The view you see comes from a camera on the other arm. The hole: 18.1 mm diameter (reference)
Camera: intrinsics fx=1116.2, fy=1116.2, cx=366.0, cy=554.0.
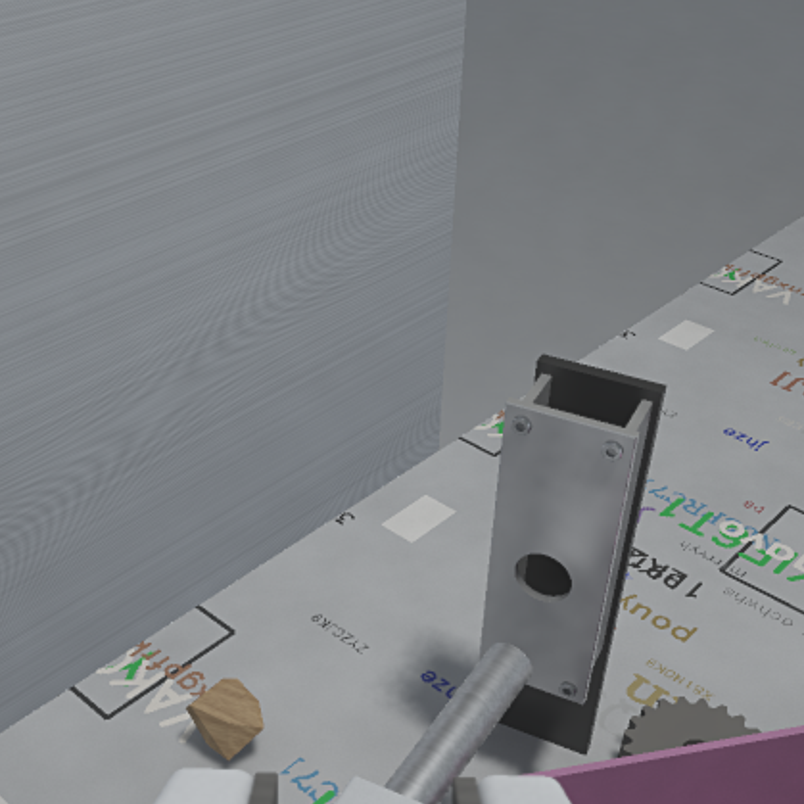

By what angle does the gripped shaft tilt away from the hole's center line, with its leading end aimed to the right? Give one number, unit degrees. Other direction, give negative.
5.2
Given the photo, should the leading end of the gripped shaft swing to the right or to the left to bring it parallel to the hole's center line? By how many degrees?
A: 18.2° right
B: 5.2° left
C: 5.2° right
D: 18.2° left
B
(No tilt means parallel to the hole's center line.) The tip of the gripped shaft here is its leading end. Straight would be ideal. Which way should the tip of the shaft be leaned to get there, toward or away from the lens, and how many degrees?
Away from the lens, 5.1°
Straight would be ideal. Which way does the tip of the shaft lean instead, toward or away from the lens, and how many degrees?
Toward the lens, 5.1°
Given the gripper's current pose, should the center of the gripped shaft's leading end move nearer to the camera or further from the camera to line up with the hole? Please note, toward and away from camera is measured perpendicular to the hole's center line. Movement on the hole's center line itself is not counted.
nearer
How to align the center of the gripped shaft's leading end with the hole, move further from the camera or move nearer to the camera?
nearer
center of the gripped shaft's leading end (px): [512, 659]
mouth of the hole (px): [542, 578]
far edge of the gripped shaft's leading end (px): [506, 670]
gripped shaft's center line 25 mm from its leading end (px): [470, 715]
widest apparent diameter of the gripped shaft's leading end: 42 px
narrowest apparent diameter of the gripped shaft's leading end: 25 px
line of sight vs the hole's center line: 43.0°
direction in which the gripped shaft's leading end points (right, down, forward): [0.55, -0.58, 0.60]
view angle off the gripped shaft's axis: 52.5°
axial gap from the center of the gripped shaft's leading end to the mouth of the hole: 20 mm
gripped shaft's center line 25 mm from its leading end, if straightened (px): [479, 715]
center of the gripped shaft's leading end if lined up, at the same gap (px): [518, 619]
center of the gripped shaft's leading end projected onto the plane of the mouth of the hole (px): [536, 617]
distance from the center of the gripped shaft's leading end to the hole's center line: 16 mm
